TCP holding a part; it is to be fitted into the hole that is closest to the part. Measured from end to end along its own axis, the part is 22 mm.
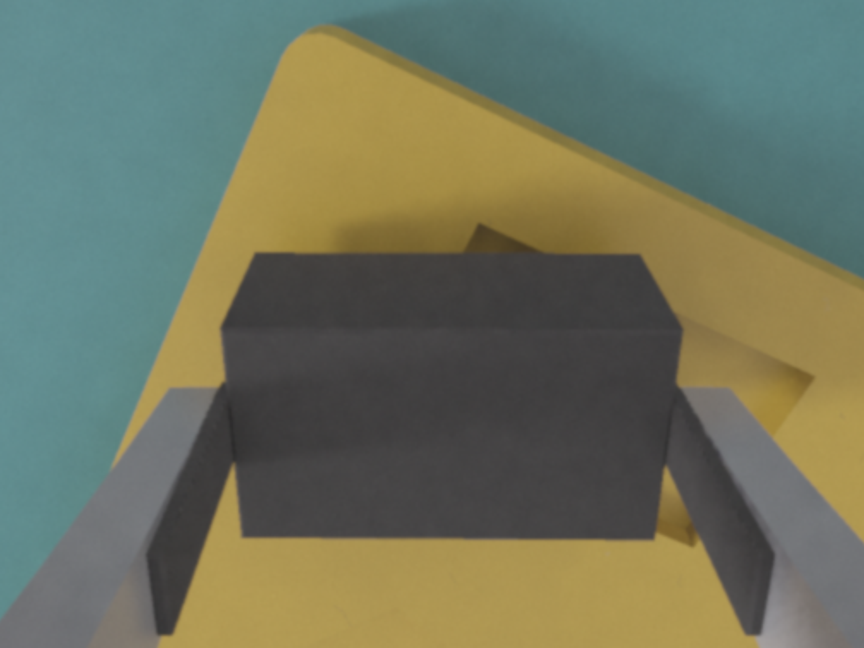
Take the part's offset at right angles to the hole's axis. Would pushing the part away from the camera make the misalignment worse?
No

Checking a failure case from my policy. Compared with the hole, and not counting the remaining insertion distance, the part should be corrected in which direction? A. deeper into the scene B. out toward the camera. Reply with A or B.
A

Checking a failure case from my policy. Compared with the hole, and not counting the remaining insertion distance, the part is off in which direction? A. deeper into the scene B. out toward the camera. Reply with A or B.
B

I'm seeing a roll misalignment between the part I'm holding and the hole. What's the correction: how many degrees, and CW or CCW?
25° CW

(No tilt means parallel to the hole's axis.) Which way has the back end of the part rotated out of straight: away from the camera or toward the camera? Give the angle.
Away from the camera, 3°

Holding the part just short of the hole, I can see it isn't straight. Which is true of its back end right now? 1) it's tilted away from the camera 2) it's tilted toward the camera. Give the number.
1

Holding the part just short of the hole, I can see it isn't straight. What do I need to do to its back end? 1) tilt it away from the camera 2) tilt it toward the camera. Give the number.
2

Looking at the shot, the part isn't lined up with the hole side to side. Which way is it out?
Left
